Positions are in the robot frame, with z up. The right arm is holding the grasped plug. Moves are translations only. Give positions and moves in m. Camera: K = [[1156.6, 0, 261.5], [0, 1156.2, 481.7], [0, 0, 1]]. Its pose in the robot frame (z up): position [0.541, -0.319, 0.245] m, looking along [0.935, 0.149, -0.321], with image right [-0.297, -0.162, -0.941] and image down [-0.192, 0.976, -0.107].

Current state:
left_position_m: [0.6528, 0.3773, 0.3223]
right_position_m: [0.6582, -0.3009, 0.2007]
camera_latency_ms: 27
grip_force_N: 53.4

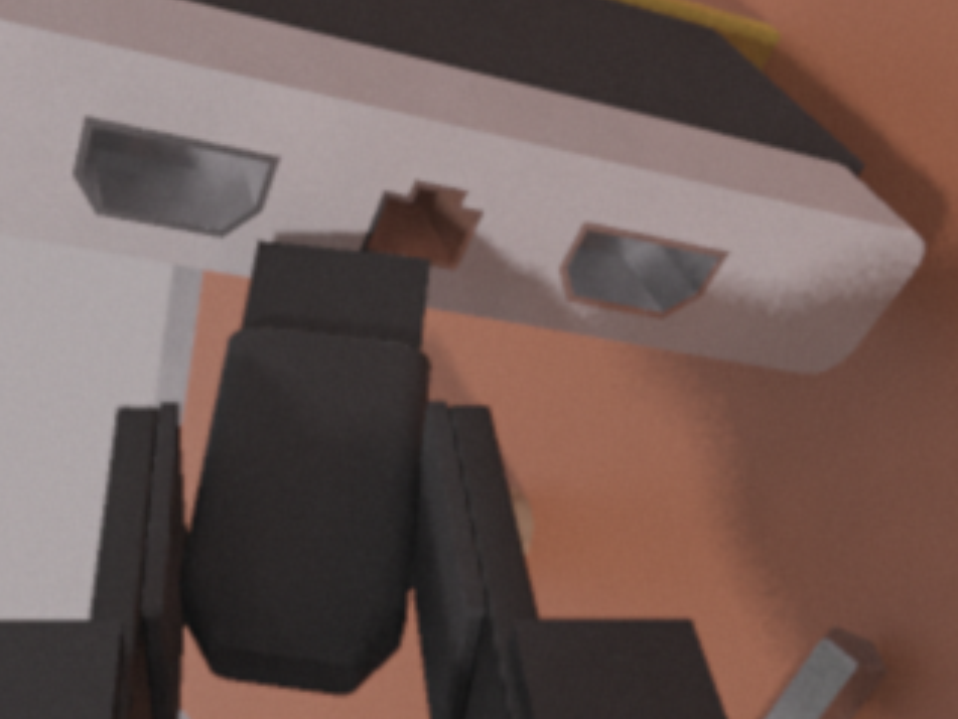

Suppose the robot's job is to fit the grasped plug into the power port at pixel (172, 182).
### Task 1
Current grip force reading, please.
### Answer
53.4 N

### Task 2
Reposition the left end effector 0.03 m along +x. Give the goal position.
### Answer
[0.6828, 0.3773, 0.3223]

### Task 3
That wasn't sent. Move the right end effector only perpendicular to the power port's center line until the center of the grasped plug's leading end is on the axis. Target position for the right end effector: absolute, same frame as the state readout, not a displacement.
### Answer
[0.6554, -0.3054, 0.2233]
